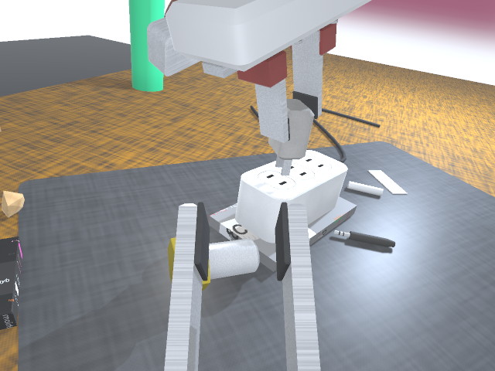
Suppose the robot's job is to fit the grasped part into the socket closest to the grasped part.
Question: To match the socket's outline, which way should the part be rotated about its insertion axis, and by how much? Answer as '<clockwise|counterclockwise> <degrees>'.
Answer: counterclockwise 32

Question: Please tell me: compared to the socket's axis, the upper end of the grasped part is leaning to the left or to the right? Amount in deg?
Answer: left, 1°

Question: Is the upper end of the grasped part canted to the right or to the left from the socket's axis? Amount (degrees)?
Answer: left, 1°

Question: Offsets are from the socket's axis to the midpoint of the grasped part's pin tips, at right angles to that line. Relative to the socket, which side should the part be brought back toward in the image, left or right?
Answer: Left

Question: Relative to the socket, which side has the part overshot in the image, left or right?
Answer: Right

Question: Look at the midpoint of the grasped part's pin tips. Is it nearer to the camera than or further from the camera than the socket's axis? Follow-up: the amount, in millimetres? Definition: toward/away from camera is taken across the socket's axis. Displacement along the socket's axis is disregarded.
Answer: nearer, 1.5 mm

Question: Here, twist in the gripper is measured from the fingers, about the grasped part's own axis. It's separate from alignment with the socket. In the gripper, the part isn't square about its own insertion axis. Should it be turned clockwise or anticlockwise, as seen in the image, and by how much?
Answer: anticlockwise, 32°

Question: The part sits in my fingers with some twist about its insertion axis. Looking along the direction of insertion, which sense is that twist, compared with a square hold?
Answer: Clockwise

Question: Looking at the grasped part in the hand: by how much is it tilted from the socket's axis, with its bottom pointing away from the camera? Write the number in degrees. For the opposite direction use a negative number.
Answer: 2

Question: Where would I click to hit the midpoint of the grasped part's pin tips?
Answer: (282, 171)

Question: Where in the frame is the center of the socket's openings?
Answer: (276, 179)

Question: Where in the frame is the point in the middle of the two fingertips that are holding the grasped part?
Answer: (291, 125)

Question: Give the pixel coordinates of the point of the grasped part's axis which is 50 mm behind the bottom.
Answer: (294, 106)

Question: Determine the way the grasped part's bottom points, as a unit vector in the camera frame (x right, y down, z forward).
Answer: [-0.10, 0.84, 0.54]

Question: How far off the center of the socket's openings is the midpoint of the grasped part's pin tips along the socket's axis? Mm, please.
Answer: 8.9 mm

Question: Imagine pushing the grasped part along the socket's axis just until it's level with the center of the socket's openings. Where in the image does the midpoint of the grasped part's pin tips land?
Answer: (279, 181)

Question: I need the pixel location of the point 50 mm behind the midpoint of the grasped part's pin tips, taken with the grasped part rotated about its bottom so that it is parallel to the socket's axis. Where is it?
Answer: (295, 106)

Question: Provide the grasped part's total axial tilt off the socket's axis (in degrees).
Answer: 2°
